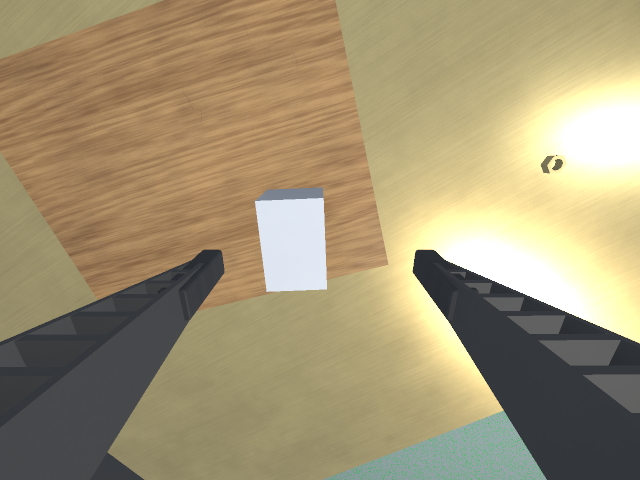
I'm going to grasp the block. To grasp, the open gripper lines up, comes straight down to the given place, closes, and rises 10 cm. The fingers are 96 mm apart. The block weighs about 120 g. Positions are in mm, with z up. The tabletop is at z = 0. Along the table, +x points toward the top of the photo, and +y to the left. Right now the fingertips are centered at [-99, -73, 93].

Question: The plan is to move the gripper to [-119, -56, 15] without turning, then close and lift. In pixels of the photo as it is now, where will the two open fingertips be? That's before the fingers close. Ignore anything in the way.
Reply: [239, 243] and [357, 243]

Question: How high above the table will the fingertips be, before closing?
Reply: 15 mm

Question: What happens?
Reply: It's held firmly, and lifts cleanly.

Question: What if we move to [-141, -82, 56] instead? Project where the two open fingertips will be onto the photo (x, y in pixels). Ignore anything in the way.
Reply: [262, 293] and [400, 292]

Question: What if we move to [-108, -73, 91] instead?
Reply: [227, 274] and [409, 274]
